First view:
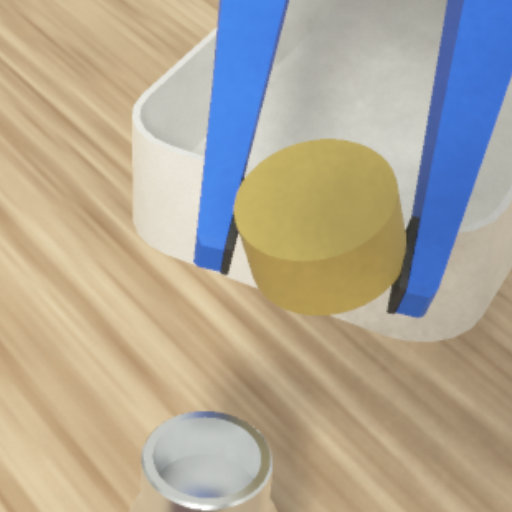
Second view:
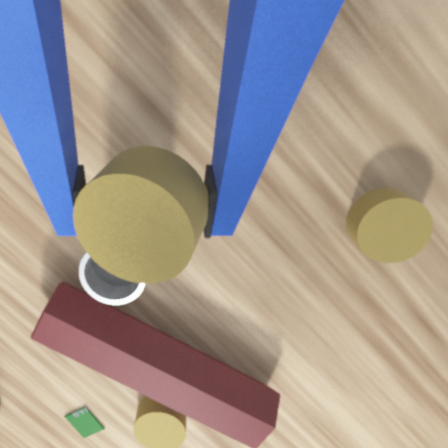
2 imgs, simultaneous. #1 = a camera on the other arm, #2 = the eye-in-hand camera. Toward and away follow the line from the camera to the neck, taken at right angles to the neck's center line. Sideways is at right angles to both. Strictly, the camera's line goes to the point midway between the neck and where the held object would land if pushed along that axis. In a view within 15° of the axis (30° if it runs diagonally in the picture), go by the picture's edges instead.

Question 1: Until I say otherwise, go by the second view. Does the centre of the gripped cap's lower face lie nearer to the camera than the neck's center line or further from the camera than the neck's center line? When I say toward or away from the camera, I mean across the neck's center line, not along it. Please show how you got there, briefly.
The second view: leading end at (153, 200), neck at (112, 275)
The first view: leading end at (328, 254), neck at (206, 456)
Let g be the gap along the axis, d the offset away from the second view's camera, and s the offset to the right in the second view
s ≈ 3.5 mm
In the second view it looks -25.0 mm out along the axis: 0.49 g + 0.87 d - 0.02 s = -25.0
In the first view it looks 44.8 mm out along the axis: 0.67 g - 0.65 d - 0.36 s = 44.8
Solving: g = 26.5 mm, d = -43.6 mm
=> nearer
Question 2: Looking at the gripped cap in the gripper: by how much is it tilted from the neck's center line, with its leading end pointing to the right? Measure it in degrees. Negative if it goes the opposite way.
8
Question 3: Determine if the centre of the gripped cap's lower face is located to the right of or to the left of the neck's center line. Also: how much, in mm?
right, 3.5 mm
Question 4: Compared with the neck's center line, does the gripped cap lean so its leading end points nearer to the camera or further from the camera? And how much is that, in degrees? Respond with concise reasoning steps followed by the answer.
Leading end at (153, 200)
10 mm back along its center line: (141, 217)
If it were straight, that would be at (149, 211)
The difference has a component of 9.2 px further from the camera
At about 3.4 px/mm, that's 9.2 / 3.4 = 2.7 mm
Its back end leans asin(2.7 / 10) = 16° that way, so its leading end points nearer to the camera
=> nearer, 16°
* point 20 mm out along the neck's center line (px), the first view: (209, 389)
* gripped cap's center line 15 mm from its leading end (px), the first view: (316, 208)
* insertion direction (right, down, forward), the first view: [0.01, 0.75, 0.66]
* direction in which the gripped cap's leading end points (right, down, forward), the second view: [0.33, -0.54, 0.77]
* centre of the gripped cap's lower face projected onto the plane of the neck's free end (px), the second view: (161, 178)
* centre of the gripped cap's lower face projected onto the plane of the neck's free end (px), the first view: (317, 343)
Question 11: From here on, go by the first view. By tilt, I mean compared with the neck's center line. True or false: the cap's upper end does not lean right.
true
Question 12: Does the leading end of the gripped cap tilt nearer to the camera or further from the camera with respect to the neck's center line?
further
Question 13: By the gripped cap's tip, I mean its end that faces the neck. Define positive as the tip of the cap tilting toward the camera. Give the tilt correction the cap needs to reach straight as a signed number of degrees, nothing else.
11
